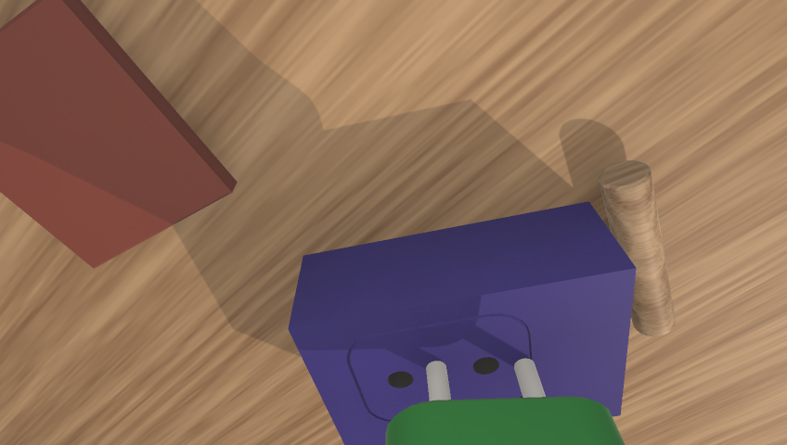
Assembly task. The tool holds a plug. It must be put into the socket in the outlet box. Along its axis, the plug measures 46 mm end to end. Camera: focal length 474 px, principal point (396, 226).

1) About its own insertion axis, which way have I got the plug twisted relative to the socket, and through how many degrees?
Clockwise, through 12 degrees.
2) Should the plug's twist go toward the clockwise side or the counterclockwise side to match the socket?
counterclockwise
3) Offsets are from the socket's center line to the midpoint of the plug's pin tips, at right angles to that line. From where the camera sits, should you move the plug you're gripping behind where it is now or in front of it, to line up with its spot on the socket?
Behind
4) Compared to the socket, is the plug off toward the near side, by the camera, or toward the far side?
Toward the near side, 1.1 mm.
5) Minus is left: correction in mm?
-8.2 mm
